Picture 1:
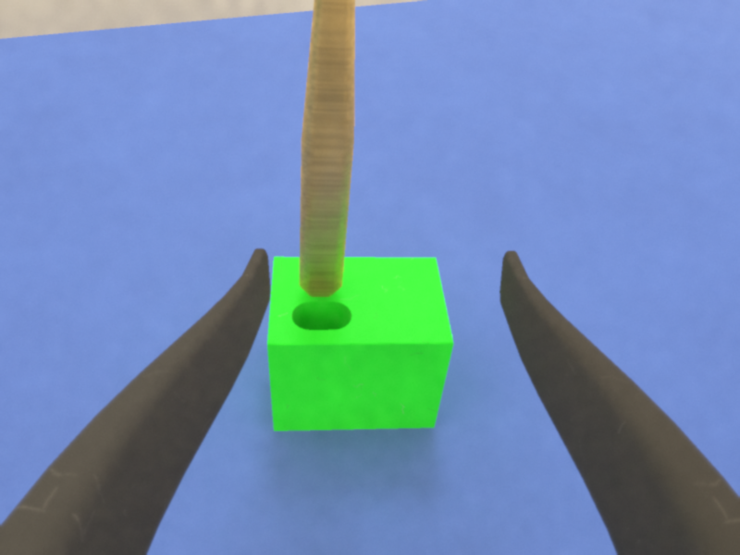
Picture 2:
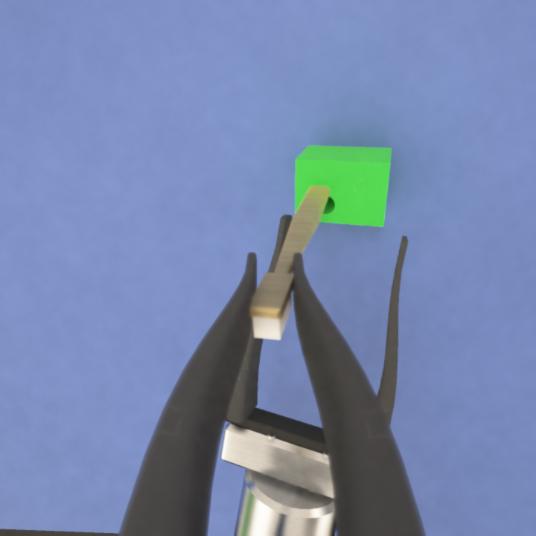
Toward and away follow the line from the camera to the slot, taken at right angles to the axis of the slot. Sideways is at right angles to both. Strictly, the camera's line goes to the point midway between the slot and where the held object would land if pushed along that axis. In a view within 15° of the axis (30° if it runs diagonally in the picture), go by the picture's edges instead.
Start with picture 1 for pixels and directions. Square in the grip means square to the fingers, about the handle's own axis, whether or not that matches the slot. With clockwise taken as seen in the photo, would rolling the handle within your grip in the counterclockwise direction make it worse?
Yes
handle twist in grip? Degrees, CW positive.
-3°
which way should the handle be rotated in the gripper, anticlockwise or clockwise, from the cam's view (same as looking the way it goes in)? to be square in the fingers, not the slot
clockwise
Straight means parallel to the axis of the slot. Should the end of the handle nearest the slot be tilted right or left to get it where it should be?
right
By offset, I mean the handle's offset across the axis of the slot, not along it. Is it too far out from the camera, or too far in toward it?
Too far out from the camera, 9.5 mm.
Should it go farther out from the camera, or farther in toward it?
Farther in toward the camera, 9.5 mm.
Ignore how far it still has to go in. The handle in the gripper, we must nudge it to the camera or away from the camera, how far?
To the camera, 9.5 mm.
